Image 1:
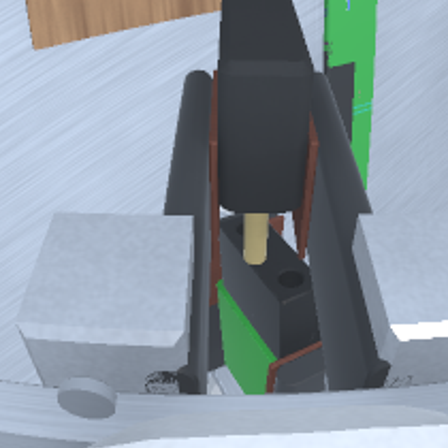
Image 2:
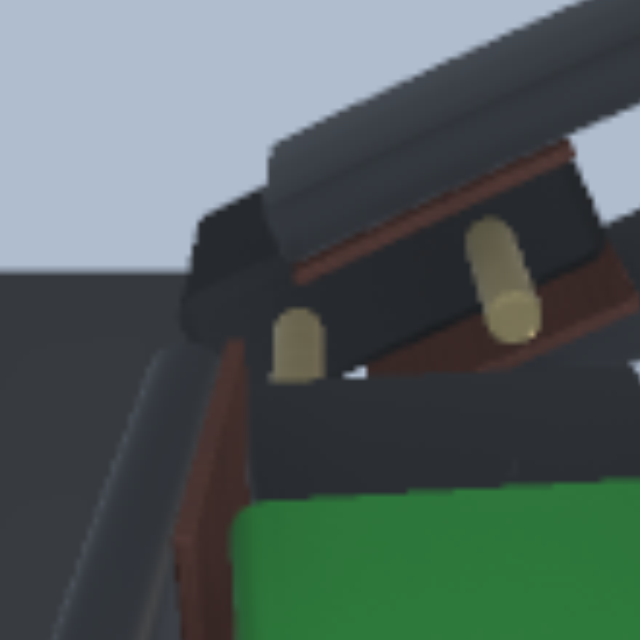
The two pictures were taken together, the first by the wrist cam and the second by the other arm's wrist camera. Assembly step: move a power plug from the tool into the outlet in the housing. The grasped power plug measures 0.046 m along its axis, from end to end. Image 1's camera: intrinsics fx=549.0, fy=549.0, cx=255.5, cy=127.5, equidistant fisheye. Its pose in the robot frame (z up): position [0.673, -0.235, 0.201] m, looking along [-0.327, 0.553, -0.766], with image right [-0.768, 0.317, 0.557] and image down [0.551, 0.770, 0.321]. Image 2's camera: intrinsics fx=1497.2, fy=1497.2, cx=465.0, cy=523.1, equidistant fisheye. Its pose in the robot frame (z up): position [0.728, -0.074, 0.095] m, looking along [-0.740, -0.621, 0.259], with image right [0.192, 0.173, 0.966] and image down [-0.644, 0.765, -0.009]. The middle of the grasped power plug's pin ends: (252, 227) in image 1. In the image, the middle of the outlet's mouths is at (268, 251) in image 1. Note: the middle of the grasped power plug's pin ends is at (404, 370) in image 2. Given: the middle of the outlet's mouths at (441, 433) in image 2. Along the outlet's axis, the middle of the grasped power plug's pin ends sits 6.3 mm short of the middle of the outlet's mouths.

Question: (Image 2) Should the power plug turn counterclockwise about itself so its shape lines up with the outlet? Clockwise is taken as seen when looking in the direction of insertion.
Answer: Yes
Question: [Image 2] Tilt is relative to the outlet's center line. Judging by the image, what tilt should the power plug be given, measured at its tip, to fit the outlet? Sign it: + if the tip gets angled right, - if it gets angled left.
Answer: 3°
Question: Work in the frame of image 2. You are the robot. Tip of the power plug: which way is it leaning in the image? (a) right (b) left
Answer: b
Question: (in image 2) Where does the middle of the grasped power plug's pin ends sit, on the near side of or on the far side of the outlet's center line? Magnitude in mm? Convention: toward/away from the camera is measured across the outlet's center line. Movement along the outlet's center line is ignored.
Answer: 2.9 mm to the near side
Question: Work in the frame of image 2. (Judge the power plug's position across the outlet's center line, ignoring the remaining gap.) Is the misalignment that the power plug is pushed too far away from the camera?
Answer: No
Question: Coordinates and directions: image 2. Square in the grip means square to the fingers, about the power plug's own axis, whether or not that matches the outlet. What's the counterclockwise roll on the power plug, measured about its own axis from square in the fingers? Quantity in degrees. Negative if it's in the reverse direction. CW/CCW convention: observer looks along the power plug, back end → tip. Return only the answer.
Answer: 0
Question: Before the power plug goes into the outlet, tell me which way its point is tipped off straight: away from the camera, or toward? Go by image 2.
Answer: Toward
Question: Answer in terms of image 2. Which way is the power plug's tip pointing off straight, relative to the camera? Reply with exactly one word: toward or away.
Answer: toward
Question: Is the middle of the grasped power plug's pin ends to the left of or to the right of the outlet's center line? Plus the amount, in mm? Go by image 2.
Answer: 1.3 mm left
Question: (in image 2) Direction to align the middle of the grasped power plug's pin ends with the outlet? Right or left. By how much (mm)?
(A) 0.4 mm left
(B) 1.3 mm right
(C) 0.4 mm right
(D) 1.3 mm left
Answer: B
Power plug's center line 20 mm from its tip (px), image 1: (256, 146)
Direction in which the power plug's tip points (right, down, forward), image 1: [-0.03, 0.86, 0.51]
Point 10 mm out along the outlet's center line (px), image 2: (423, 376)
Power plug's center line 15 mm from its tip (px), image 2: (394, 299)
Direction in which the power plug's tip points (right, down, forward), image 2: [0.09, 0.50, -0.86]
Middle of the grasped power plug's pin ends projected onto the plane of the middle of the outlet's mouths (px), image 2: (415, 407)
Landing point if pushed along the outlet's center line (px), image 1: (253, 249)
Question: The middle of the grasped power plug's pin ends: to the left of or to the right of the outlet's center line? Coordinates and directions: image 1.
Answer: Left
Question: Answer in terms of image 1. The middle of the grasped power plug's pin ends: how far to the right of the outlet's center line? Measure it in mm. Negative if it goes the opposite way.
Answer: -3.1
